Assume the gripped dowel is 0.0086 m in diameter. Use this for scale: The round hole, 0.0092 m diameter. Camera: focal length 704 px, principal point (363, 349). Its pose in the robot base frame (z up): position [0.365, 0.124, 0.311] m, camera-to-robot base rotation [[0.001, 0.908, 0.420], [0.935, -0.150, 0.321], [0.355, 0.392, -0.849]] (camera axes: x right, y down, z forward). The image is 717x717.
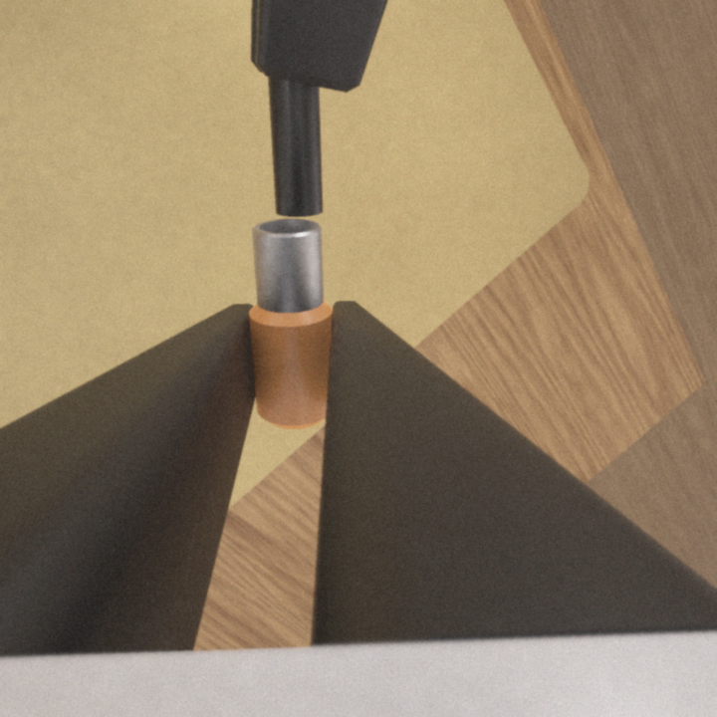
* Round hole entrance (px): (286, 226)
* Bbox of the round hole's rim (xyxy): [259, 219, 313, 233]

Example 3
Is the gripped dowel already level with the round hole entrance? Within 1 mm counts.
Yes
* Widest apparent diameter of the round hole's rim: 55 px
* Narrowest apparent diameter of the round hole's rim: 13 px

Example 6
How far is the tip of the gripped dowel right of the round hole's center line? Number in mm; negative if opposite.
2.3

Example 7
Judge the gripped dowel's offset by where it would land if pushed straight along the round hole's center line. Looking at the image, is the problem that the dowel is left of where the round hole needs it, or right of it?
It's right of it.
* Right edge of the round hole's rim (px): (313, 225)
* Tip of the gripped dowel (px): (299, 211)

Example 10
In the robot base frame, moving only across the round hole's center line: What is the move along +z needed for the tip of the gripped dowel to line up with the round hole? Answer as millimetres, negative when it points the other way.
7.1

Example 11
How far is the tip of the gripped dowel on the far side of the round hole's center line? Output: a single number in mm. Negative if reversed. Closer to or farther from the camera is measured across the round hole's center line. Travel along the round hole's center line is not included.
7.9

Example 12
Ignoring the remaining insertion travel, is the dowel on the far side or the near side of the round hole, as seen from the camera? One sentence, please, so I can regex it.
It is on the far side.

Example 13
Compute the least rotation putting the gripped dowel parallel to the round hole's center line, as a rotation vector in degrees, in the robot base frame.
[0, 0, 0]
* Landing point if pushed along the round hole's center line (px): (299, 215)
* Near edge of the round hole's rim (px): (286, 233)
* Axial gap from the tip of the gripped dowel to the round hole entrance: 0.6 mm

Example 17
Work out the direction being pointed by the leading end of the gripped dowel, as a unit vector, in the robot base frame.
[1.00, 0.00, 0.02]
